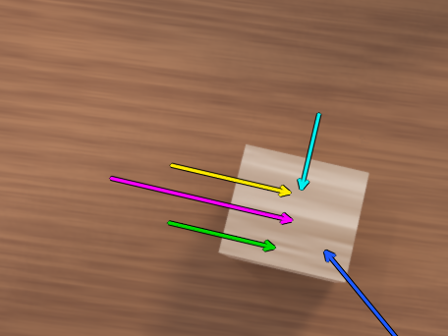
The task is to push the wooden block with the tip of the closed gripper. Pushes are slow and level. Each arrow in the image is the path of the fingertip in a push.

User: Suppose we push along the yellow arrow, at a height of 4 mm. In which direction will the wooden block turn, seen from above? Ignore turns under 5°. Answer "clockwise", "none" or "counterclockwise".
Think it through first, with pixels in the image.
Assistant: The push goes from (171, 165) to (288, 192).
In the image, it goes mostly right.
The center of mass is at (294, 218). Projected to the push's height, it's at (293, 222).
The push's line passes above the center of mass.
Pushing right, above the center of mass, turns it clockwise.
Answer: clockwise
